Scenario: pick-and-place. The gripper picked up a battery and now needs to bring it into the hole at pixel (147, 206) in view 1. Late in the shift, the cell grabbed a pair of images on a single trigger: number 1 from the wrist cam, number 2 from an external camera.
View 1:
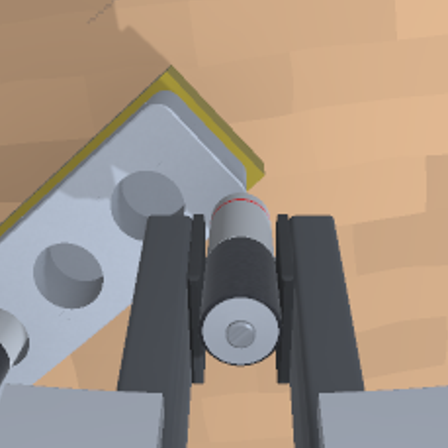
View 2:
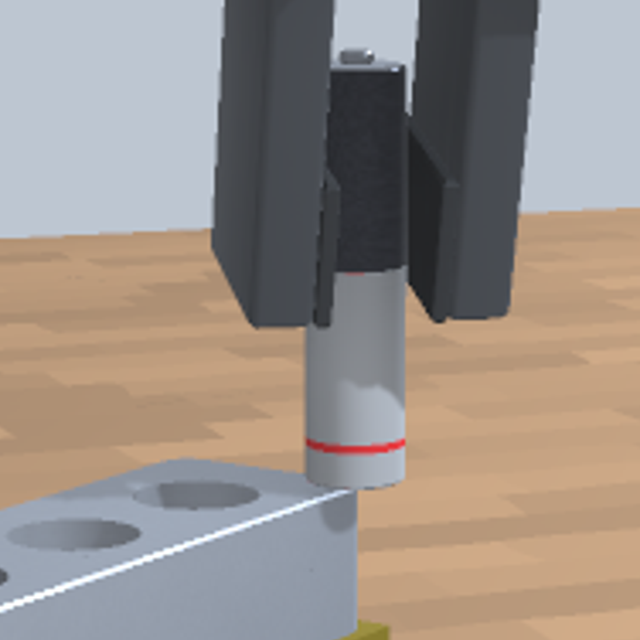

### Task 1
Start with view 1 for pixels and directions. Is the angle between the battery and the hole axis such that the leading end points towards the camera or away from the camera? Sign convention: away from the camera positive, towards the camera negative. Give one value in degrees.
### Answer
-1
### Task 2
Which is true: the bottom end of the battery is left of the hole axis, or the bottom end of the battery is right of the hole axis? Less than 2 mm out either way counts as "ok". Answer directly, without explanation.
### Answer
right
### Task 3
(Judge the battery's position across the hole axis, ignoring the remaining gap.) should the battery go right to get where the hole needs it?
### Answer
no
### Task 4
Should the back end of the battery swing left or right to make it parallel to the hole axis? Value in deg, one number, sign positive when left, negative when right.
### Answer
0
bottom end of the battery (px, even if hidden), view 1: (240, 220)
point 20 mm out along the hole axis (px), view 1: (133, 244)
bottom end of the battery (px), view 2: (355, 479)
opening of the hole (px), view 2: (196, 495)
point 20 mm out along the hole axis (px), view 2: (195, 306)
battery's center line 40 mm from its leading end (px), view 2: (356, 102)
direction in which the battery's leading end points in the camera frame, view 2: [0.00, 0.98, 0.17]
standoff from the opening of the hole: 1 mm
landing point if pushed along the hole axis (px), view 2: (355, 490)
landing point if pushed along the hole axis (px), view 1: (240, 218)
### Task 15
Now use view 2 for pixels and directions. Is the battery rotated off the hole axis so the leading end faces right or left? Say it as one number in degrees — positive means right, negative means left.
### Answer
0
